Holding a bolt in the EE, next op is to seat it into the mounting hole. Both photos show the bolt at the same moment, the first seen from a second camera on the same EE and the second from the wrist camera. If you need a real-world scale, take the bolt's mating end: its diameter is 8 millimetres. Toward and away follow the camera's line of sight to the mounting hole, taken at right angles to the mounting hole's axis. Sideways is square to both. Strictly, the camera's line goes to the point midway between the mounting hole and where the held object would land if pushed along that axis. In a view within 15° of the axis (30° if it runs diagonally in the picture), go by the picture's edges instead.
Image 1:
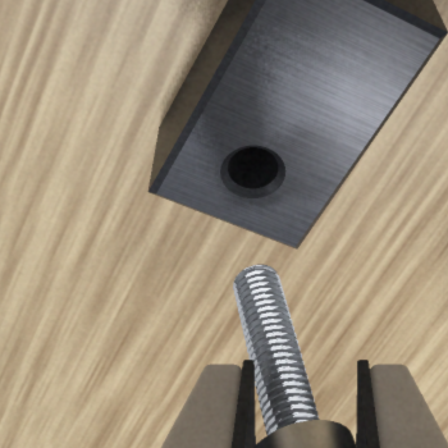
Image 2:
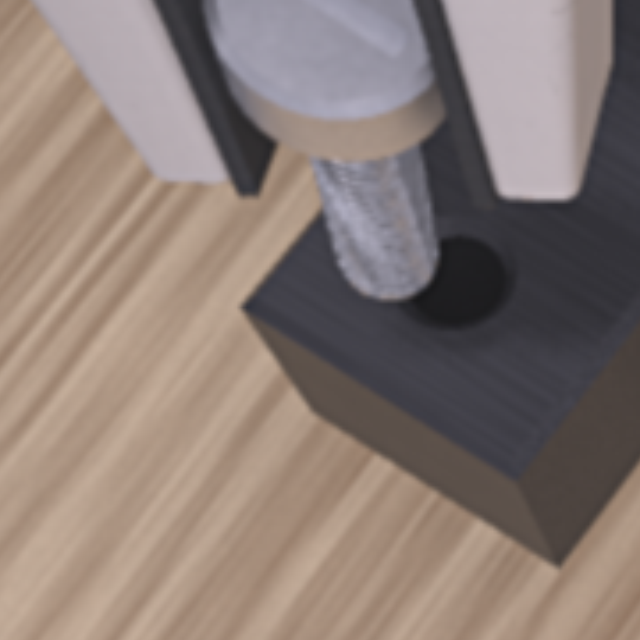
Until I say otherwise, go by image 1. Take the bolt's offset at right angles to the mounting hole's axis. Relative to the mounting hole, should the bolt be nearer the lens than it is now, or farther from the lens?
Nearer
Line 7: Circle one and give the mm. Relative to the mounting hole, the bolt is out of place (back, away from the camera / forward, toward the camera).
Back, away from the camera, 8.8 mm
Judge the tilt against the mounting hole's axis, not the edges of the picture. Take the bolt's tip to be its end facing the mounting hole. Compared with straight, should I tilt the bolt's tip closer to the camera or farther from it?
Farther from the camera.
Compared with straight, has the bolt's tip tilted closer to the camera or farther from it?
Closer to the camera.
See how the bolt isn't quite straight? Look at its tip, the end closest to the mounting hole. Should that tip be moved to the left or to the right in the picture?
Right
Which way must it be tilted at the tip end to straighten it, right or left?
right
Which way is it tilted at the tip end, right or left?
left
